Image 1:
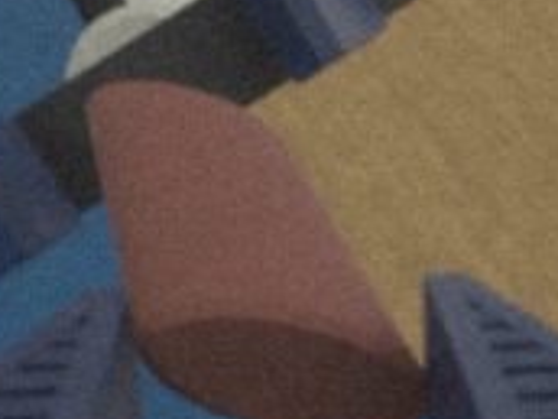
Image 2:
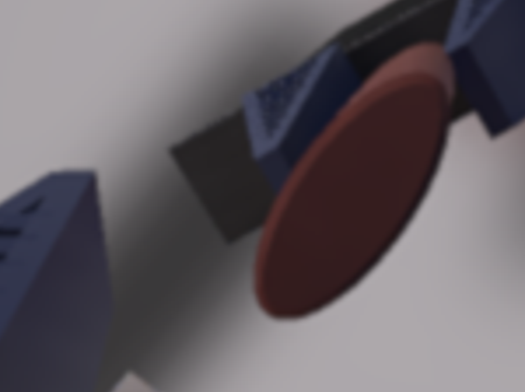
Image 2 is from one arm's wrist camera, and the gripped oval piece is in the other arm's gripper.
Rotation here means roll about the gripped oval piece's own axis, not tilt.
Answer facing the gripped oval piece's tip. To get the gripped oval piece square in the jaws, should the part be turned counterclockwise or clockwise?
clockwise

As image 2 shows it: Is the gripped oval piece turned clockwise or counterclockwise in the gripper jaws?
counterclockwise

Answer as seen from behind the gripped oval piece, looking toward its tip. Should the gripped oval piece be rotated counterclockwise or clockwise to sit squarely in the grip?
counterclockwise
